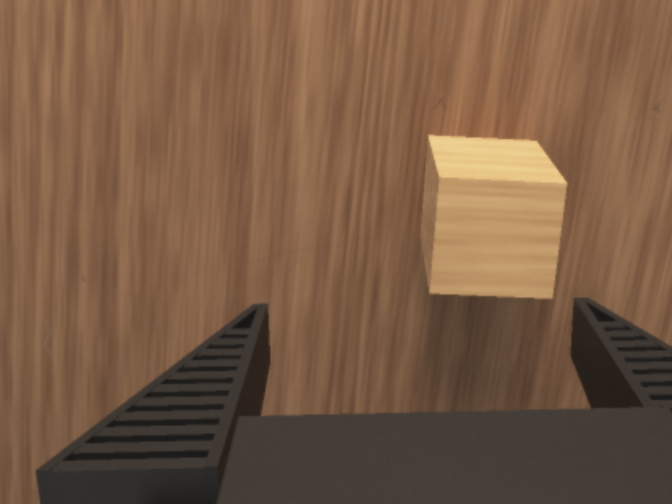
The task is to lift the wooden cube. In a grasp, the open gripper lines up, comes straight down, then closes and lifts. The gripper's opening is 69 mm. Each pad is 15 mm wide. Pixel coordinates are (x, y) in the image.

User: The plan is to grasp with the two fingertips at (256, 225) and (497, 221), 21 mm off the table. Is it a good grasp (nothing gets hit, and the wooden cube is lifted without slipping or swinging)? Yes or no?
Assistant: No
